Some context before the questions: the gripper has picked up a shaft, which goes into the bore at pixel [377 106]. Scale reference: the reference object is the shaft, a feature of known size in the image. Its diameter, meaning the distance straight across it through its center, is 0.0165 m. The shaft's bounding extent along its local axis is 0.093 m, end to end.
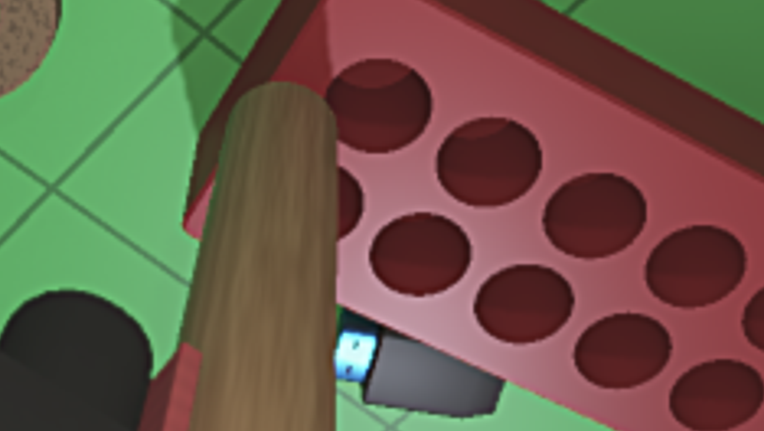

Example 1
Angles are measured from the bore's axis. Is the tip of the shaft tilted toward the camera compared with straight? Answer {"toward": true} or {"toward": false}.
{"toward": false}

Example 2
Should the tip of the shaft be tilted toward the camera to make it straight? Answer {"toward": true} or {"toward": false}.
{"toward": true}

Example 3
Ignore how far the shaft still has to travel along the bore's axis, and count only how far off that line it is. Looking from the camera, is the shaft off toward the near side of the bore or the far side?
Far side

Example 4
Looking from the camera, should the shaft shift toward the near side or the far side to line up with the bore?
Near side

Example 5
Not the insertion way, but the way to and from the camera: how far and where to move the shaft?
1.2 mm closer to the camera

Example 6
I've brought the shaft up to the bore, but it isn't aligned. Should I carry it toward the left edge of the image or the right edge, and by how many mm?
The right edge, 14.4 mm

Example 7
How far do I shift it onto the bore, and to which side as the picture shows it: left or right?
14.4 mm to the right
